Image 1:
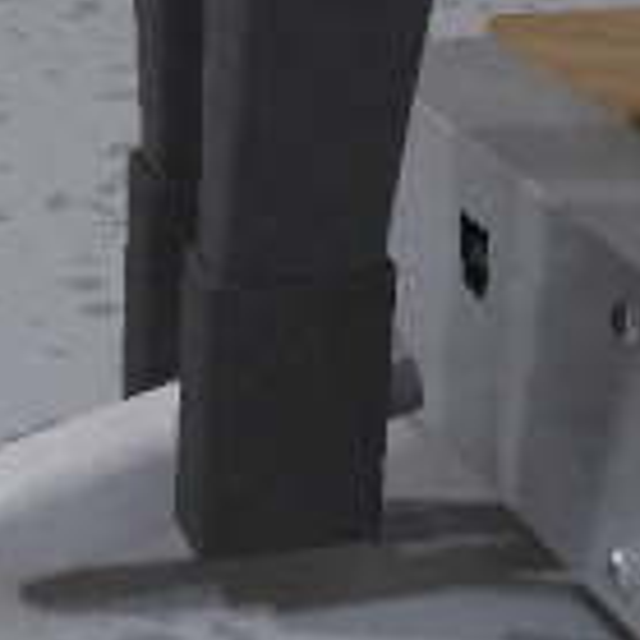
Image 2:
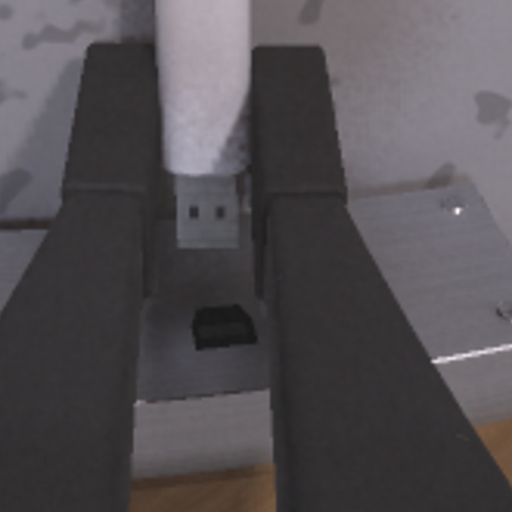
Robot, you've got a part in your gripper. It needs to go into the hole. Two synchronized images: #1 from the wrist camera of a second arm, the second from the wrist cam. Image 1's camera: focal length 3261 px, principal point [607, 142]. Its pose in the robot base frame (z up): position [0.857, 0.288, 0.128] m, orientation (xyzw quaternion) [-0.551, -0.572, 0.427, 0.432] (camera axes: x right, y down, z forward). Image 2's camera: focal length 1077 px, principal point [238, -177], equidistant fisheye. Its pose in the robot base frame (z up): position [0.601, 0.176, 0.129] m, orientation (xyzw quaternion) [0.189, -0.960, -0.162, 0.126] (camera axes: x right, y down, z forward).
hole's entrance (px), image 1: [474, 257]
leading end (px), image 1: [408, 365]
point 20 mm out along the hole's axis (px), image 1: [284, 275]
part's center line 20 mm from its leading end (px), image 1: [224, 435]
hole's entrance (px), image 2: [222, 326]
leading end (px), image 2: [207, 237]
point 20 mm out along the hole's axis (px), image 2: [225, 220]
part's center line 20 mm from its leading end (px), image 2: [204, 104]
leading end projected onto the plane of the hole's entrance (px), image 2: [207, 272]
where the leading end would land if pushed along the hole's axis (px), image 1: [474, 358]

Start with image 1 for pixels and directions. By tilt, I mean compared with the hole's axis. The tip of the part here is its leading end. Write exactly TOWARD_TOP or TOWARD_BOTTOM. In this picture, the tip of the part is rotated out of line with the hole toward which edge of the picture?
TOWARD_TOP

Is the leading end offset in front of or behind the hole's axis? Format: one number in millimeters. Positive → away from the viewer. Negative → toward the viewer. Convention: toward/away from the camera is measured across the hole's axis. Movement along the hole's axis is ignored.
3.2

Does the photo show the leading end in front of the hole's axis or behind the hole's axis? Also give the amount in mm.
3.2 mm behind

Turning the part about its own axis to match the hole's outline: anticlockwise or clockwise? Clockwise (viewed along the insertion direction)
anticlockwise

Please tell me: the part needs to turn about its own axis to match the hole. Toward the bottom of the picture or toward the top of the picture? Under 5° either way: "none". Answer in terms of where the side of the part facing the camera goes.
up

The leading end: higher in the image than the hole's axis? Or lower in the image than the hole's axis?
lower

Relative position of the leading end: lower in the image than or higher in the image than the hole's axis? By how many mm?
10.2 mm lower

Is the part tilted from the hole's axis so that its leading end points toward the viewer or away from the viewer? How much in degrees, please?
6° toward

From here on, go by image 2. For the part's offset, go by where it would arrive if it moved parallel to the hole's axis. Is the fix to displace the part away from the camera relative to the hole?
No

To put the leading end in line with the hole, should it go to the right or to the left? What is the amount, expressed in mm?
2.2 mm right

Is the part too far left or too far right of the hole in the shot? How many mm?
Left, 2.2 mm
